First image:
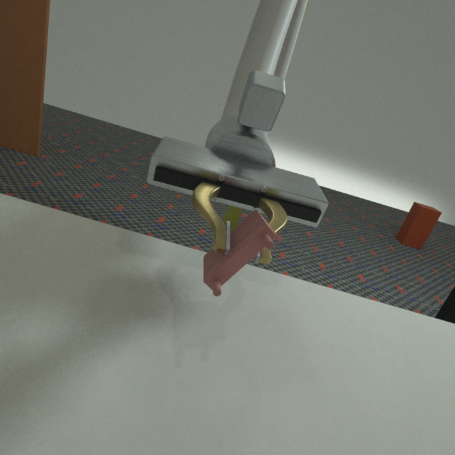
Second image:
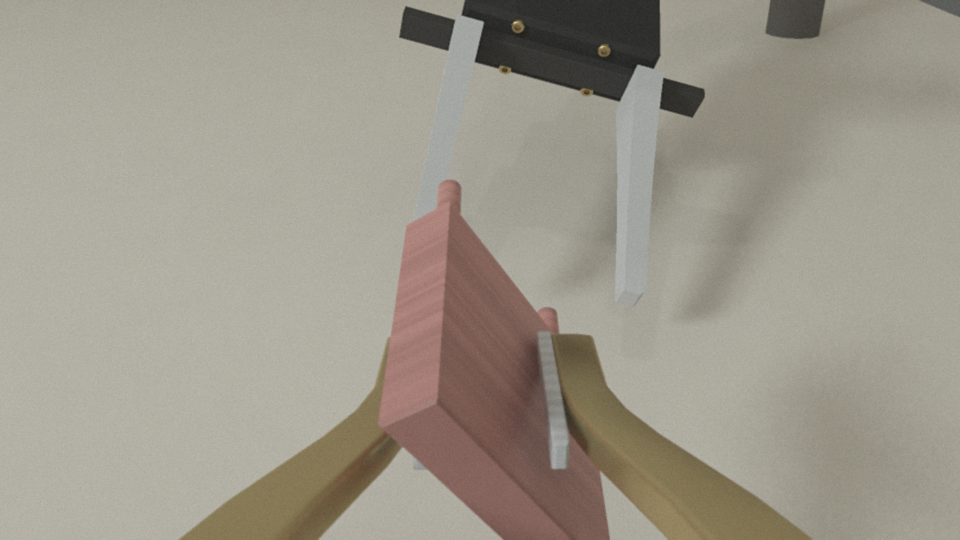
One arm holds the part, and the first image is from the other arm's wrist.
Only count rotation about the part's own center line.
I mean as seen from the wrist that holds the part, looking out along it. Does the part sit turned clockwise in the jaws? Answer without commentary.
No
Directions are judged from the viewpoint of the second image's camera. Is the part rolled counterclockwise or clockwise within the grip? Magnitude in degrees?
Counterclockwise, 32°
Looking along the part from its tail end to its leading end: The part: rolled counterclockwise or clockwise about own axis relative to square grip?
Counterclockwise
